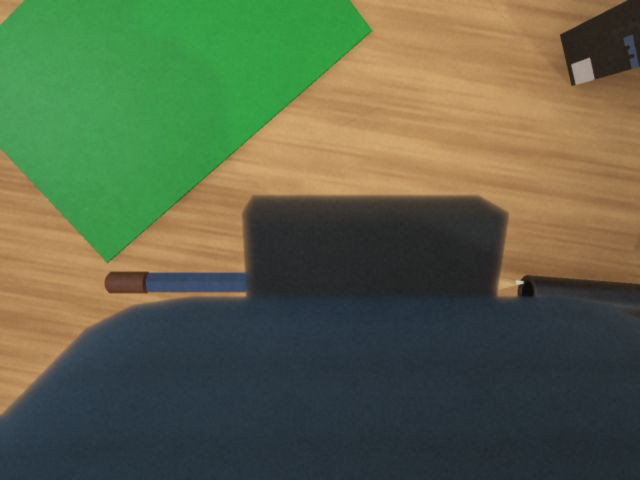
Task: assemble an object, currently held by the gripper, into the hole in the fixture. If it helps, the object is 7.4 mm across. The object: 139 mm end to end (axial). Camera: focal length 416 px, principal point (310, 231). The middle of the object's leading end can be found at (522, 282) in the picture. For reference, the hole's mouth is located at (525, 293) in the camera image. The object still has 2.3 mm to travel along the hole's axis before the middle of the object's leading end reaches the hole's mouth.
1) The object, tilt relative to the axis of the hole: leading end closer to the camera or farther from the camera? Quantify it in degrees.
0°
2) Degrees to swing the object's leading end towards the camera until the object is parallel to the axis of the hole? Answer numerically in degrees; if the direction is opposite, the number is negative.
0
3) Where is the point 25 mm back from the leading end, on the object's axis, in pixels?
(448, 282)
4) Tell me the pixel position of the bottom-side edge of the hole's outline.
(525, 305)
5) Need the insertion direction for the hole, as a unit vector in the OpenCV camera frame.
[1.00, 0.08, -0.01]
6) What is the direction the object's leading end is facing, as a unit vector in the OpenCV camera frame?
[1.00, 0.00, 0.00]
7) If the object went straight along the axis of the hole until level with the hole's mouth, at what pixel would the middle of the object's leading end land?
(529, 283)
